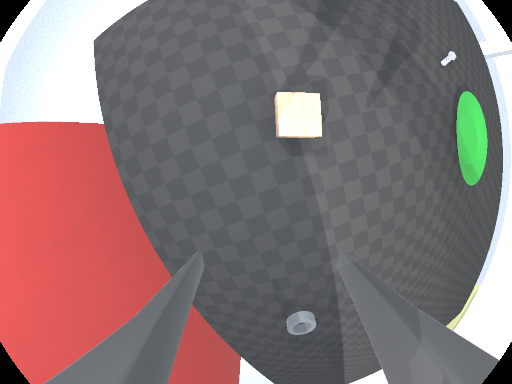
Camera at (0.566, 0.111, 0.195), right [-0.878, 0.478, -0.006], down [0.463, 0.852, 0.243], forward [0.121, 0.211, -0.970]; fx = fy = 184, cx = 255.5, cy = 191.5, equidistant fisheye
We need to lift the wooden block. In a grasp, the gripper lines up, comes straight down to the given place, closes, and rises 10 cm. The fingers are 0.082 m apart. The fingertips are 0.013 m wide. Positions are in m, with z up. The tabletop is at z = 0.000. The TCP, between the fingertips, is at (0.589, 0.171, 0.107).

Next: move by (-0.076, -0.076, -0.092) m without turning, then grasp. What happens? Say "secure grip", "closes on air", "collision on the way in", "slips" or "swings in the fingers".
secure grip
